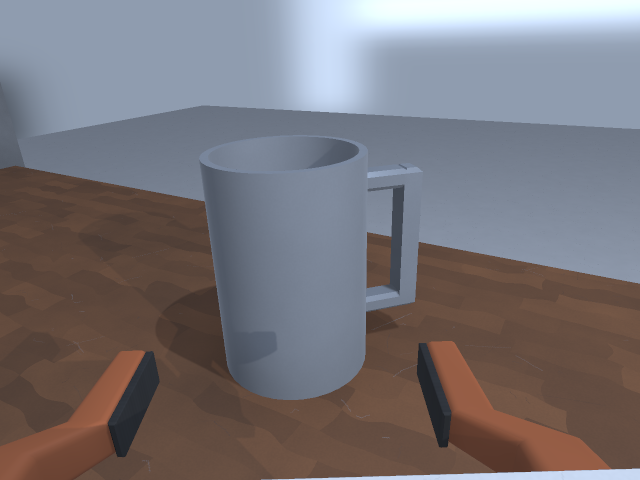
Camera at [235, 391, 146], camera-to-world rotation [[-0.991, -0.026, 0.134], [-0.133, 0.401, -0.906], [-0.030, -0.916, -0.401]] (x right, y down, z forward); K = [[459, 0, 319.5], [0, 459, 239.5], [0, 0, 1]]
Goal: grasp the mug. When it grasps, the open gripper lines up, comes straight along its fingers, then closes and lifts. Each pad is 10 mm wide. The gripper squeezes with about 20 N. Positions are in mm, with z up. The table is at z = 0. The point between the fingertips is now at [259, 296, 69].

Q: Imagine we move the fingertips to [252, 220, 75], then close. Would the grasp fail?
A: Yes.
